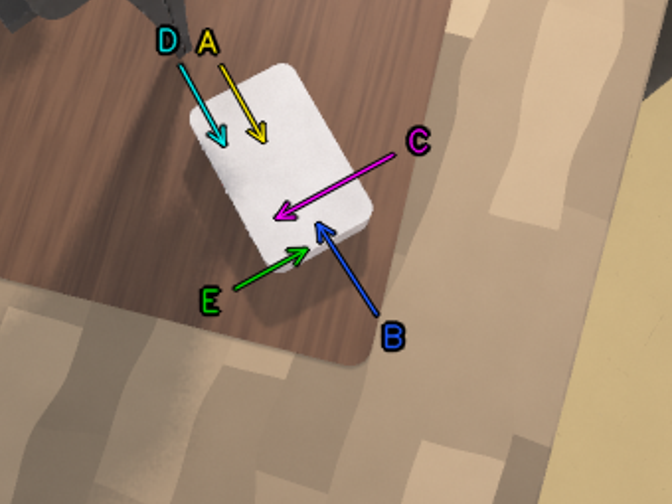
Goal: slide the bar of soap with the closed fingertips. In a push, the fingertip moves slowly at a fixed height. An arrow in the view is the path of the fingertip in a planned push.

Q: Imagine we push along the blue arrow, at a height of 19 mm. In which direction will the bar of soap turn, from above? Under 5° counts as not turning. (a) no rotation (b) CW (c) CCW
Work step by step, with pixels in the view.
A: The push goes from (376, 314) to (318, 224).
In the view, it goes mostly up.
The center of mass is at (280, 168).
The push's line passes through the center of mass.
Pushing up, through the center of mass, slides it with almost no turn.
Answer: a
